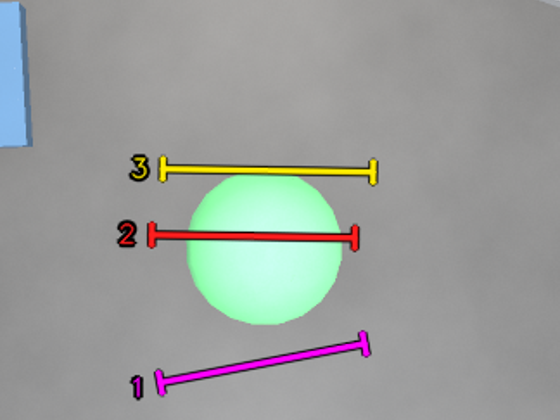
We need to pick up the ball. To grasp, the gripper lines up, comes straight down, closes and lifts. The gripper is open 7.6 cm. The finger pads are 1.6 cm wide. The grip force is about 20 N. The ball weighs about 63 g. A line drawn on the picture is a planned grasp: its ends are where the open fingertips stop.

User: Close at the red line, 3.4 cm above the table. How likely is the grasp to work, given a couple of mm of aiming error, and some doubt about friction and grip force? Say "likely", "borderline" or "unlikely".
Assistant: likely
